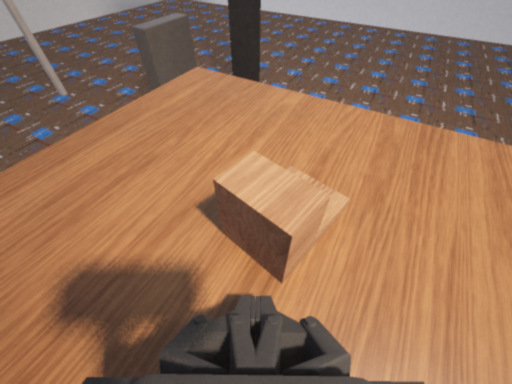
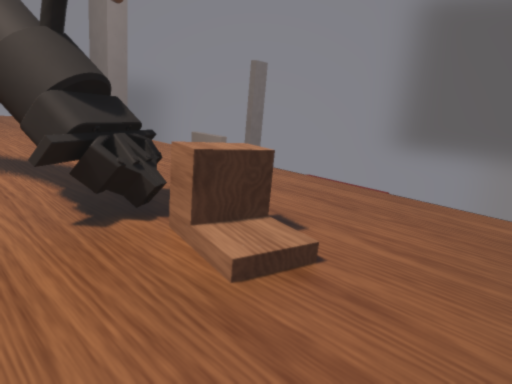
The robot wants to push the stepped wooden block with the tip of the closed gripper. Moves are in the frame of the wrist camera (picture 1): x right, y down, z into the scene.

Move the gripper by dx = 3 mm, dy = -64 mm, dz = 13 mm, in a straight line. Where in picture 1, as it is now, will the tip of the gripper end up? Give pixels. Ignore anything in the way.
[261, 188]

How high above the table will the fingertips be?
47 mm

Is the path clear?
No.
